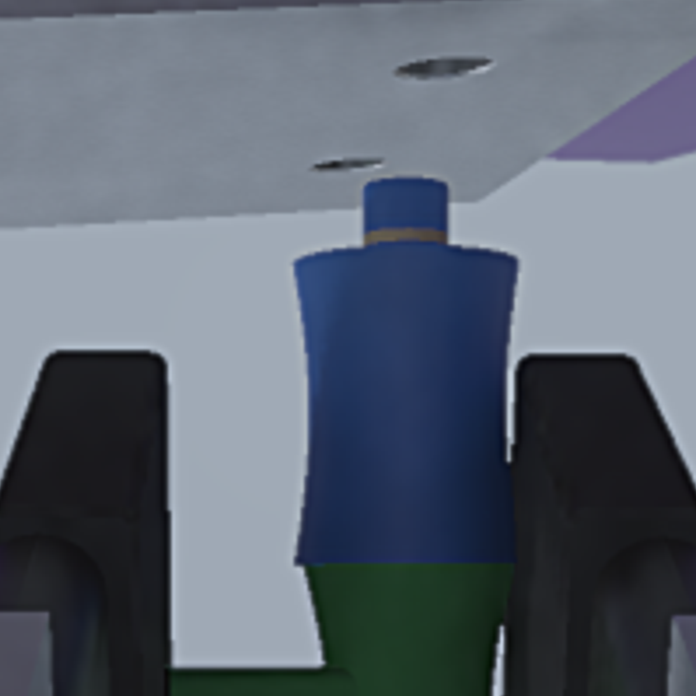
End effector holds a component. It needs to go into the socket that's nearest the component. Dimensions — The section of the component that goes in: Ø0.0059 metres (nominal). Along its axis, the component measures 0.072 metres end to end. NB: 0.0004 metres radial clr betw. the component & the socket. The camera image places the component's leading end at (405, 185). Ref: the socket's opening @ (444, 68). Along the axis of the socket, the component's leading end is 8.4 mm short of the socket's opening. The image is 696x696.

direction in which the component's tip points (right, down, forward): [0.00, -0.99, 0.12]

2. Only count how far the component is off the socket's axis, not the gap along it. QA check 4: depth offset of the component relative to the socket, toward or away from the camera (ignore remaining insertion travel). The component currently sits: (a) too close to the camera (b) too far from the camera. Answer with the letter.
a

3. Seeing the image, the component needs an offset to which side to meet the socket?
The right

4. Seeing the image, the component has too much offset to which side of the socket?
The left
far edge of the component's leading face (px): (406, 193)
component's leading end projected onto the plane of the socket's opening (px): (395, 63)
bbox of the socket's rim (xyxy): [396, 57, 492, 78]
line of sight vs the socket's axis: 78.7°
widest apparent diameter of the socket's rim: 96 px
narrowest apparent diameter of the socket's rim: 19 px

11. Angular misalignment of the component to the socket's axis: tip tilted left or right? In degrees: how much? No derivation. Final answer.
4.1° right

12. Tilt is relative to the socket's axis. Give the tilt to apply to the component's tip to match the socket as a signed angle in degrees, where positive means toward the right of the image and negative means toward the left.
-4.1°
